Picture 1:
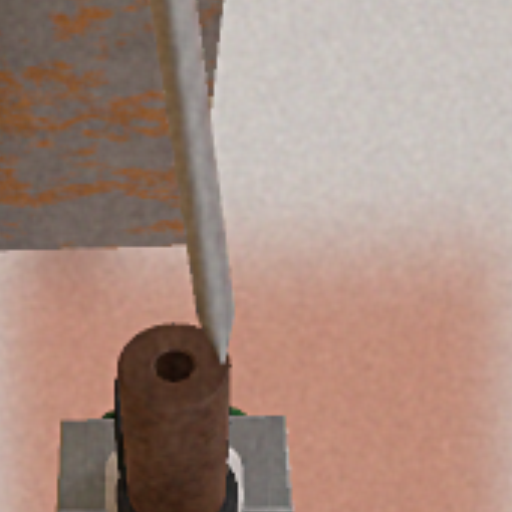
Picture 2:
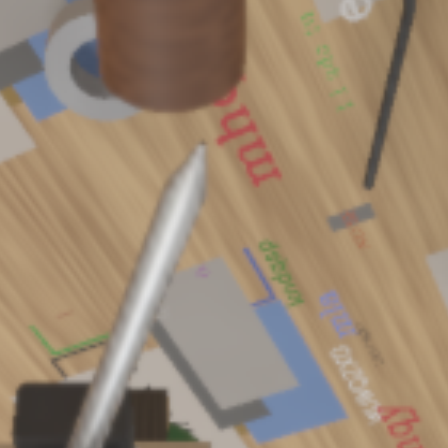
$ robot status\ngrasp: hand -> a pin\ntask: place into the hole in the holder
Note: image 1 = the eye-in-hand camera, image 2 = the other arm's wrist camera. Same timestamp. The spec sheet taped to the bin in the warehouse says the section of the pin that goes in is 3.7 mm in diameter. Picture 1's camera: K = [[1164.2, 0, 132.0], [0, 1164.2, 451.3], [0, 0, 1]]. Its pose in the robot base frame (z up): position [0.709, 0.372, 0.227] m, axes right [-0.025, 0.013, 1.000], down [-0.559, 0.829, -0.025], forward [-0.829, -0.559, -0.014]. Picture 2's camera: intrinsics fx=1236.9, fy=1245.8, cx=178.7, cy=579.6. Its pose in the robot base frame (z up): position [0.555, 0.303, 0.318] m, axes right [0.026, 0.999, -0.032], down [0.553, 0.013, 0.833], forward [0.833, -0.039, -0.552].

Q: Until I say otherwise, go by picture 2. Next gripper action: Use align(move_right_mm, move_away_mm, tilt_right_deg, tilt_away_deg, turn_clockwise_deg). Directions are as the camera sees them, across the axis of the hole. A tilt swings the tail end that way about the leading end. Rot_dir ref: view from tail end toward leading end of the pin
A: align(-2.4, 4.8, 17, -8, 0)
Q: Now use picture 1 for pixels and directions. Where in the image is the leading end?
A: (222,361)
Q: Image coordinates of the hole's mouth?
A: (173,364)
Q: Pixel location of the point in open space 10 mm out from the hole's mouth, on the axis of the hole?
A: (172,298)
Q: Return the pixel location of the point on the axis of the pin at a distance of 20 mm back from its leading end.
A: (197,175)
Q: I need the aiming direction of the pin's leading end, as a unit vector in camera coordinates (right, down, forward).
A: [0.16, 0.77, 0.62]
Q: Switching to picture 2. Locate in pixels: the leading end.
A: (203,143)
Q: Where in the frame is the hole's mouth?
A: (172,69)
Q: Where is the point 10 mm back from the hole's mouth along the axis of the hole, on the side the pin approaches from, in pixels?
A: (176,171)
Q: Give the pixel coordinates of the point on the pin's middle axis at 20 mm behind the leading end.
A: (143,295)
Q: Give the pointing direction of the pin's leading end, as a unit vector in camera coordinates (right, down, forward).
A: [0.26, -0.41, -0.87]
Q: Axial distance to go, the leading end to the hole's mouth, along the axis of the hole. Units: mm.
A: 3 mm
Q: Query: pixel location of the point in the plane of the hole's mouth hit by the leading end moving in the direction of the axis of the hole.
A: (203,107)
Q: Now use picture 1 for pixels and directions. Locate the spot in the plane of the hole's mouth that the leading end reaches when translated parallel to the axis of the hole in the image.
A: (221,382)
